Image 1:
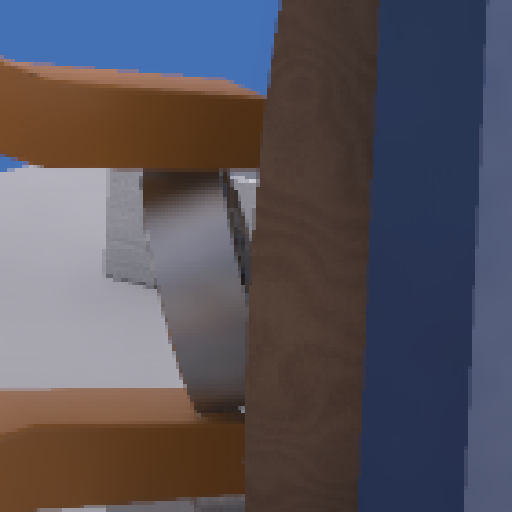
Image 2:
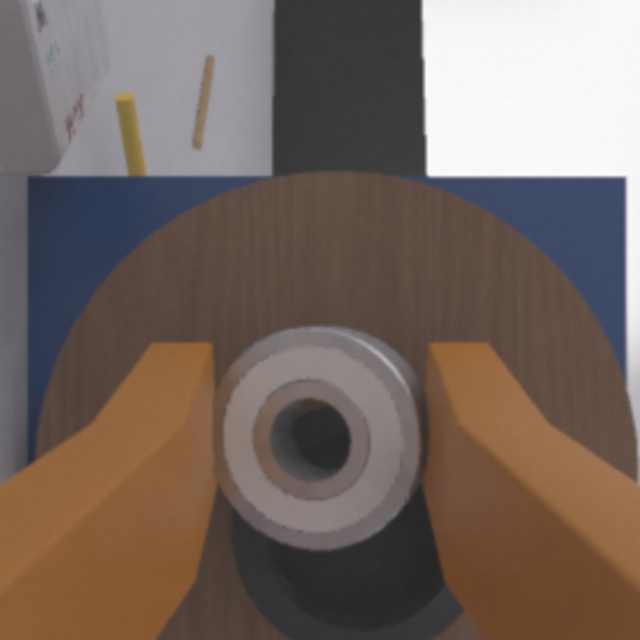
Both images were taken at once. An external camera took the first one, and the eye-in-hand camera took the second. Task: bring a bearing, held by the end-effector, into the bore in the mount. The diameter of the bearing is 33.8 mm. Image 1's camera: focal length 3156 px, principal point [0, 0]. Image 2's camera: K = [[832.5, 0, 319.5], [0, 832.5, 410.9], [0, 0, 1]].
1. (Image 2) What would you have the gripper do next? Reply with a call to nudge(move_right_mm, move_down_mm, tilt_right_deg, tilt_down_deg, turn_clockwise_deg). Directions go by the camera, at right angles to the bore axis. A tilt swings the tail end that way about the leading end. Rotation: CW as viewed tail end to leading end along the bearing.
nudge(5.6, 17.4, 16, -6, 0)
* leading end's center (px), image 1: [250, 274]
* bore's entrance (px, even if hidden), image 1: [286, 255]
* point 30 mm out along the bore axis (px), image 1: [56, 240]
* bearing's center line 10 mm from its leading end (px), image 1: [177, 291]
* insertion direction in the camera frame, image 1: [0.97, 0.05, -0.22]
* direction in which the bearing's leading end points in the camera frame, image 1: [0.96, -0.24, -0.13]
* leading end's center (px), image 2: [329, 430]
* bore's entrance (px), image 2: [361, 531]
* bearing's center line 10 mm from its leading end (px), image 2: [311, 439]
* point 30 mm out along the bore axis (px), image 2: [372, 564]
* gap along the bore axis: 7.0 mm
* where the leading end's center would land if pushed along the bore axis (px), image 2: [329, 429]
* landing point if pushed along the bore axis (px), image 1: [302, 278]
